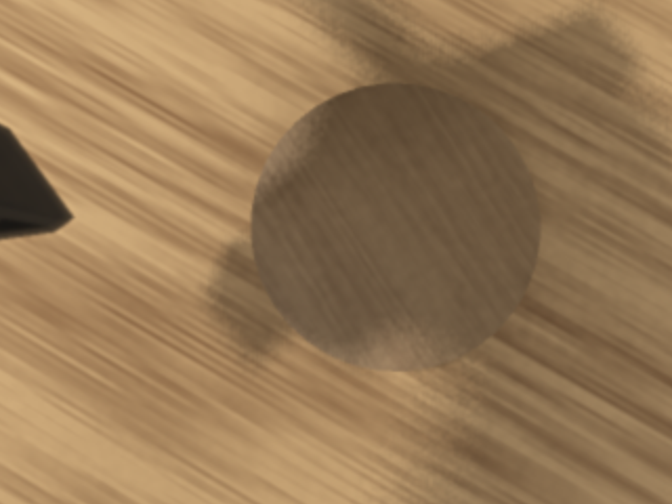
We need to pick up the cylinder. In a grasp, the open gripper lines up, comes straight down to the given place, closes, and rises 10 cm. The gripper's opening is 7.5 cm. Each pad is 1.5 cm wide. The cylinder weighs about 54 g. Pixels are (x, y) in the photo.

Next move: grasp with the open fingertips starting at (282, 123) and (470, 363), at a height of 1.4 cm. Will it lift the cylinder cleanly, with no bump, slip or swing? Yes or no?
Yes
